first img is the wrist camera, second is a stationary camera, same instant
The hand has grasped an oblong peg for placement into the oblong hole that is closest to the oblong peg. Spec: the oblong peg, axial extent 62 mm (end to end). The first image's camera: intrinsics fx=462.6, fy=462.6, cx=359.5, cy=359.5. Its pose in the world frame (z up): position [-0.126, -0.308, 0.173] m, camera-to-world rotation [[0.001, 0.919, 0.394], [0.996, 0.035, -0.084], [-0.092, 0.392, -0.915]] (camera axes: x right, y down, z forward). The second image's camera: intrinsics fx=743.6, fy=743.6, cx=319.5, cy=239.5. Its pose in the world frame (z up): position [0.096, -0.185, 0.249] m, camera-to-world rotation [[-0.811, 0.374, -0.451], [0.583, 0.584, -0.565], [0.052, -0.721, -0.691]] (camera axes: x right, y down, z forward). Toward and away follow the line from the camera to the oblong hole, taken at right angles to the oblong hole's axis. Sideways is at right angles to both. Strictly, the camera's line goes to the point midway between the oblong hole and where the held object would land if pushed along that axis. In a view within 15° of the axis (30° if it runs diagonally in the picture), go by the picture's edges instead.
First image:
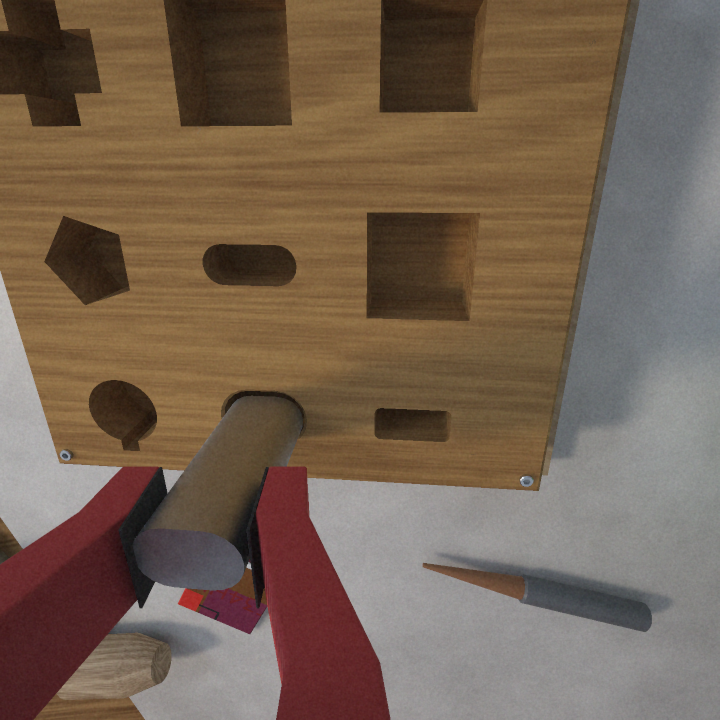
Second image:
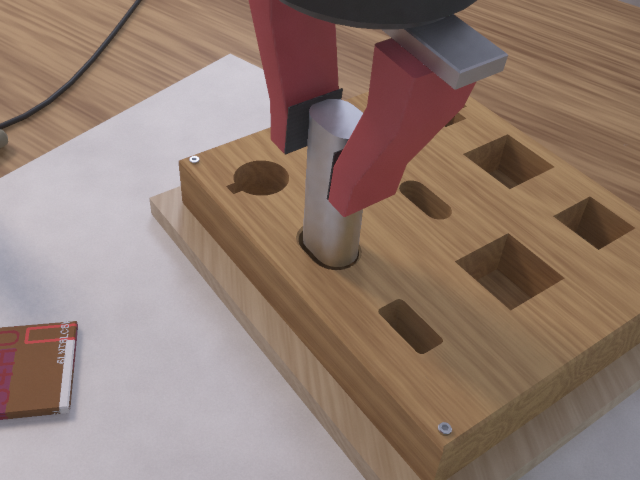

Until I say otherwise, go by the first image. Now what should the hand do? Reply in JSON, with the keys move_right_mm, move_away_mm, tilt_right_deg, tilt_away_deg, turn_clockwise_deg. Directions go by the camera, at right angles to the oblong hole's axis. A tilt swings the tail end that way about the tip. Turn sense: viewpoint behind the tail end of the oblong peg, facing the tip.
{"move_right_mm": -0.8, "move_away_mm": 0.5, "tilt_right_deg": 0, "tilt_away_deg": 0, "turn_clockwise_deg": 0}
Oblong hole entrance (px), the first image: (263, 418)
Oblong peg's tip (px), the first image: (266, 418)
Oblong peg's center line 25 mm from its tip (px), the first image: (242, 461)
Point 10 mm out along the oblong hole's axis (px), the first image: (255, 433)
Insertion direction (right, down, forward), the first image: [0.09, -0.39, 0.92]
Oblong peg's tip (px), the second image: (330, 245)
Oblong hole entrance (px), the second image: (328, 244)
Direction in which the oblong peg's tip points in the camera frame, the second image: [-0.05, 0.72, 0.69]
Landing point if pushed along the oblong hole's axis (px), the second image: (330, 245)
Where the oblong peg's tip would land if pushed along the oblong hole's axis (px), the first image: (266, 418)
